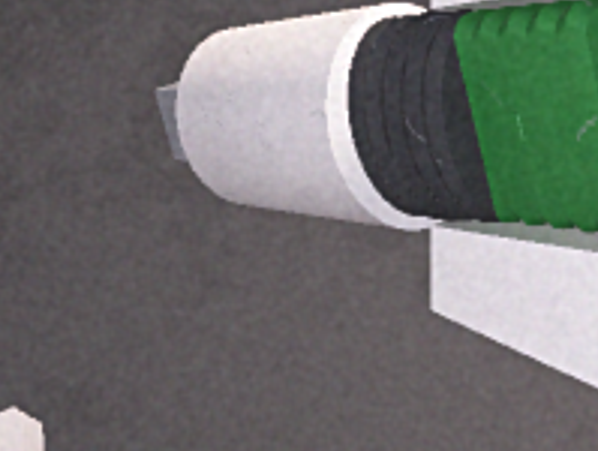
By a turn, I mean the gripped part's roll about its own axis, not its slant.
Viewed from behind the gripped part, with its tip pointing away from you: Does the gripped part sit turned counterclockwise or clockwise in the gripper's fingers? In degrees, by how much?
Counterclockwise, 18 degrees

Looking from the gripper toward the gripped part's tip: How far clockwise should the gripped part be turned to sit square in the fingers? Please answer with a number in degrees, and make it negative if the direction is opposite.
+18

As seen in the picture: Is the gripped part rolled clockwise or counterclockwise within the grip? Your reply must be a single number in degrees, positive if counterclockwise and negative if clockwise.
+18
